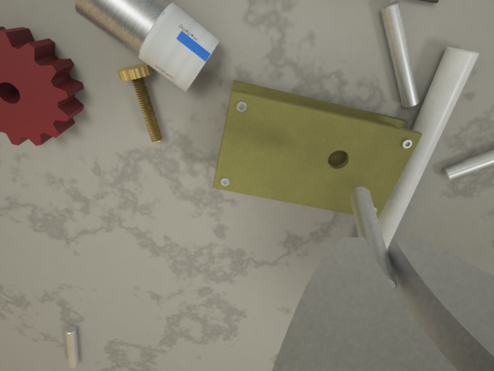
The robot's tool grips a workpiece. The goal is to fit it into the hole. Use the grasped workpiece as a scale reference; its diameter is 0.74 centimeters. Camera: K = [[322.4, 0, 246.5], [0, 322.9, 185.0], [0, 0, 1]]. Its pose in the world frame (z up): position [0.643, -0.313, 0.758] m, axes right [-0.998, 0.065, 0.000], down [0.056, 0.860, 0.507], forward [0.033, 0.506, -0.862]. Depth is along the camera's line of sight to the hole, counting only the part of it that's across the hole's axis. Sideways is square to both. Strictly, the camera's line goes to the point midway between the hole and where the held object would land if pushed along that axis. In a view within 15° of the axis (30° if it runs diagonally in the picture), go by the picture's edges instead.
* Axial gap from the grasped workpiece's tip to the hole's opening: 30.2 mm
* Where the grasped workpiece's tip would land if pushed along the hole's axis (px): (340, 160)
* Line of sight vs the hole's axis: 30 degrees
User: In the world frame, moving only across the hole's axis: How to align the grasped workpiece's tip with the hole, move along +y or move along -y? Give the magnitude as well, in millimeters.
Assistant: -y, 0.2 mm
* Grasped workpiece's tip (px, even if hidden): (359, 193)
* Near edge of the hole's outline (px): (334, 152)
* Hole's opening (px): (338, 159)
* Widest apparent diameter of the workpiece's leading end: 17 px
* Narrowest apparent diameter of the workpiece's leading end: 14 px
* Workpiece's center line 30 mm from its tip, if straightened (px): (388, 244)
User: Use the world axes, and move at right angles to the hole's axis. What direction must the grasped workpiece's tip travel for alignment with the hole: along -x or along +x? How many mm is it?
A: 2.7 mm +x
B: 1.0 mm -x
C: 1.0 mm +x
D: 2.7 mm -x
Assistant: C
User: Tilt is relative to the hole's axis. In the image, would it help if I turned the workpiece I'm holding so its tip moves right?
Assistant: No
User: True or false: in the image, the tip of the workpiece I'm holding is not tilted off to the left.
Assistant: True
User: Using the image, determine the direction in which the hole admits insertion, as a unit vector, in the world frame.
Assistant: [0.00, 0.00, -1.00]
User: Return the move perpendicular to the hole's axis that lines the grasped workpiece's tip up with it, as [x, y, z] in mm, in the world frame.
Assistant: [1.0, -0.2, 0.0]
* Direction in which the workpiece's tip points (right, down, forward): [0.16, -0.52, 0.84]
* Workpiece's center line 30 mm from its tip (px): (372, 245)
